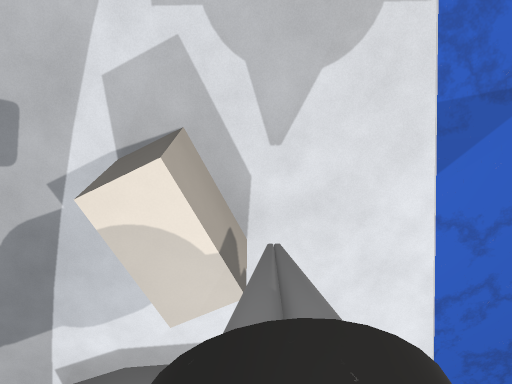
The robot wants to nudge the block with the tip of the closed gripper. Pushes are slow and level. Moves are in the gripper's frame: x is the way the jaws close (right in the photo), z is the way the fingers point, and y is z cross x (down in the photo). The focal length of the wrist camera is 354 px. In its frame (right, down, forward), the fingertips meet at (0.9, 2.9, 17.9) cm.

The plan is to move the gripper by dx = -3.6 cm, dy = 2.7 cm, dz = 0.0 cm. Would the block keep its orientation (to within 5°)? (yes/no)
no

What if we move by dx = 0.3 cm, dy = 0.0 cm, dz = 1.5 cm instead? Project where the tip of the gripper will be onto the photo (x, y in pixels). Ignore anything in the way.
(277, 235)

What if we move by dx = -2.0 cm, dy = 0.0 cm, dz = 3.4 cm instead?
(236, 219)

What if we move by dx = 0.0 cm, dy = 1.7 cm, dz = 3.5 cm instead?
(269, 243)

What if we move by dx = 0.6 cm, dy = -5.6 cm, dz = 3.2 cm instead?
(282, 124)

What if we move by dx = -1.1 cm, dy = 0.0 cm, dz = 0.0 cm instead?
(251, 250)

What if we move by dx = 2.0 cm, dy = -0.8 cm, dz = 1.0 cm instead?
(310, 225)

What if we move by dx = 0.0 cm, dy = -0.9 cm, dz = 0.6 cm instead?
(272, 229)

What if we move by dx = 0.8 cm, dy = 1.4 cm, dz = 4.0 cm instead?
(282, 233)
